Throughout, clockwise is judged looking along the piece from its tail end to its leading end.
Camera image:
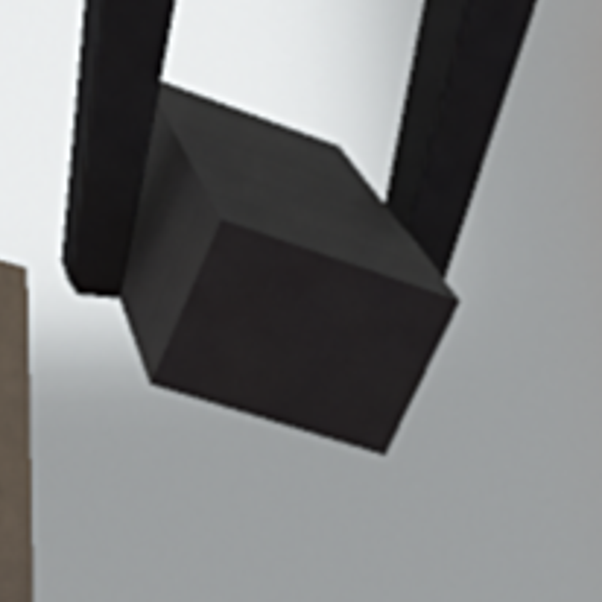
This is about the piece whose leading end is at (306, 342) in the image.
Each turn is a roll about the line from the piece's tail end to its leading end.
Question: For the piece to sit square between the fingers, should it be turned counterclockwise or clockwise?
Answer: clockwise
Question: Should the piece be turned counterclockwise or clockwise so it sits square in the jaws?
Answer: clockwise
